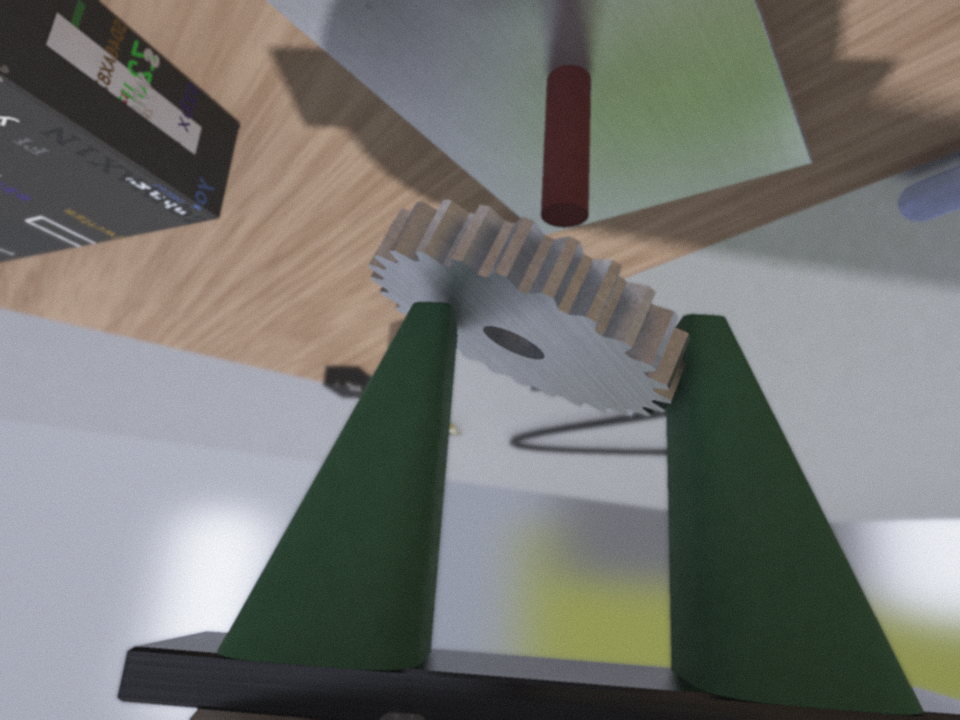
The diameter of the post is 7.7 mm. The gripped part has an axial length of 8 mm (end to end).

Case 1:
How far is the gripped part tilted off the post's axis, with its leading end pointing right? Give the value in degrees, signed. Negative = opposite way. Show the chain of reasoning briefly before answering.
Leading end at (534, 299)
10 mm back along its center line: (506, 356)
If it were straight, that would be at (531, 361)
The difference has a component of 25.2 px left
At about 6.79 px/mm, that's 25.2 / 6.79 = 3.7 mm
Its back end leans asin(3.7 / 10) = 22° that way, so its leading end points right
So: +22

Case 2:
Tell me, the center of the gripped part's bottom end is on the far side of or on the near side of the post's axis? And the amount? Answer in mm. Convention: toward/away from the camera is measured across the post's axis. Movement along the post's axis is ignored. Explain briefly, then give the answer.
Leading end at (534, 299), post at (564, 215)
Gap along the axis ≈ 15.6 mm
Pushed straight on, it lands at (538, 208)
Its miss has a component of 6.4 px to the near side
Scale that way ≈ 3.29 px/mm
Offset = 6.4 / 3.29 = 1.9 mm
So: near side, 1.9 mm

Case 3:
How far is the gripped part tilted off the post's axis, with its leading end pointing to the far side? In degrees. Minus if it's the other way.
-1

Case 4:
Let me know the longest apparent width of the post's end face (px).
48 px

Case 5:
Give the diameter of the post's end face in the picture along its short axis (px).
25 px

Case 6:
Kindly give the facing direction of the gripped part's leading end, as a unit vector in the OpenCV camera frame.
[0.43, -0.87, 0.22]

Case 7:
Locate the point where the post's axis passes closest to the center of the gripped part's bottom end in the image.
(561, 305)
